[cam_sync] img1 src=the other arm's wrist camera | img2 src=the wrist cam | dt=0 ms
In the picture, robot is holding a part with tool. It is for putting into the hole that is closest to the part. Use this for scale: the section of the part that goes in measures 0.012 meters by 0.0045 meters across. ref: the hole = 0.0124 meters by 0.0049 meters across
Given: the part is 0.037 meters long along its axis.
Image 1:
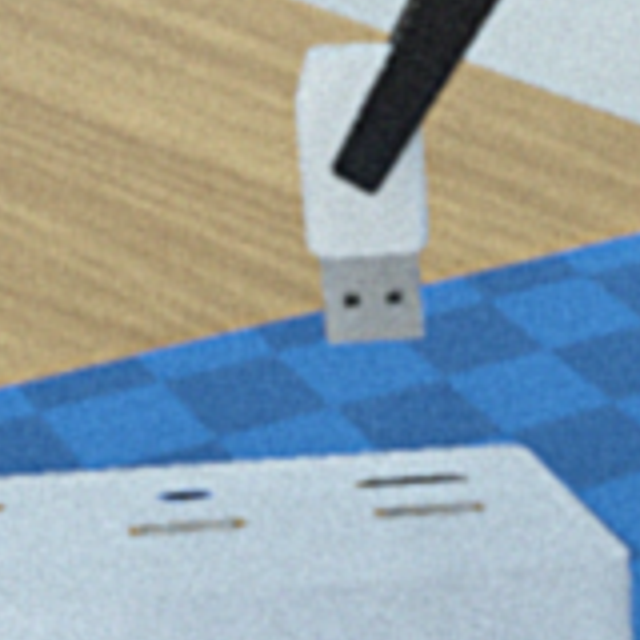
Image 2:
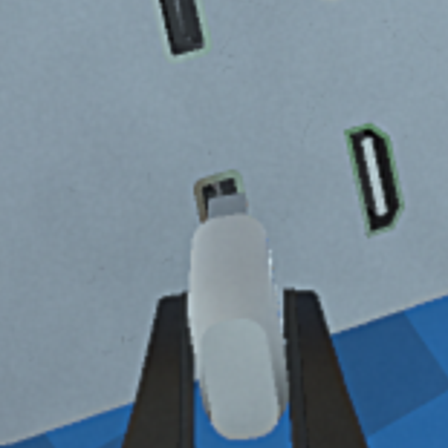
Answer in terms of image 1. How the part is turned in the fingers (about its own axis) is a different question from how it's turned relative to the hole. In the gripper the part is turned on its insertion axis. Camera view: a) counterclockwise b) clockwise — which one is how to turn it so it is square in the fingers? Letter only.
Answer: b

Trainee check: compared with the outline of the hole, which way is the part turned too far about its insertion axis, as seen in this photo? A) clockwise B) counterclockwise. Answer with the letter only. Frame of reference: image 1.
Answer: A

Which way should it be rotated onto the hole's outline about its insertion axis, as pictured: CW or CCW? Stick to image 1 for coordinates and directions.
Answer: CCW

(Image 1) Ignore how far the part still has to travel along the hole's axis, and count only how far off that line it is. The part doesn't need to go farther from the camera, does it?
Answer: Yes, it does.

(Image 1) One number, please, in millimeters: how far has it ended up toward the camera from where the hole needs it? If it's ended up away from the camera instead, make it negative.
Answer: +4.6 mm

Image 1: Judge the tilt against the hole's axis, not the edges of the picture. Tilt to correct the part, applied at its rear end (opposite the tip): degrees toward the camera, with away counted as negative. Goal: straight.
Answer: -14.5°

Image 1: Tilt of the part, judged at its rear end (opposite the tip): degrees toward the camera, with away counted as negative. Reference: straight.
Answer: 14.5°

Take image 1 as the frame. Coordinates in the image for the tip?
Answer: [374, 335]

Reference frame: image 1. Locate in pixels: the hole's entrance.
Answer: [429, 510]

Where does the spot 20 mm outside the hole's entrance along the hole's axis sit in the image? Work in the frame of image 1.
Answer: [421, 360]

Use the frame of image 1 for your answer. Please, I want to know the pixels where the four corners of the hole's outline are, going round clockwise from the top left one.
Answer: [380, 510], [473, 503], [478, 510], [384, 516]

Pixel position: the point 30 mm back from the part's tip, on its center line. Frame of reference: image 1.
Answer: [358, 104]

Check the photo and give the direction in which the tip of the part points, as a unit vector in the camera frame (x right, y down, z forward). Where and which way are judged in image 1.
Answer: [-0.02, 0.89, 0.45]

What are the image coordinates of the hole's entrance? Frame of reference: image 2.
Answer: [226, 224]

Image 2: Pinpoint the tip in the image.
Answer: [235, 243]

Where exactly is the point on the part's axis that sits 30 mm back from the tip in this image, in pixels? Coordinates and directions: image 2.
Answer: [238, 349]

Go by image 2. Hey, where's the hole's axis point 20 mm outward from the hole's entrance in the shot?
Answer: [267, 271]

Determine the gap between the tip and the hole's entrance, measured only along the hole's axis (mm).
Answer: 24.1 mm

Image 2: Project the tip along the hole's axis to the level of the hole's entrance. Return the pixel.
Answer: [189, 190]

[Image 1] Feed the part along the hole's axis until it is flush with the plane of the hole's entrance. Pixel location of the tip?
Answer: [385, 519]
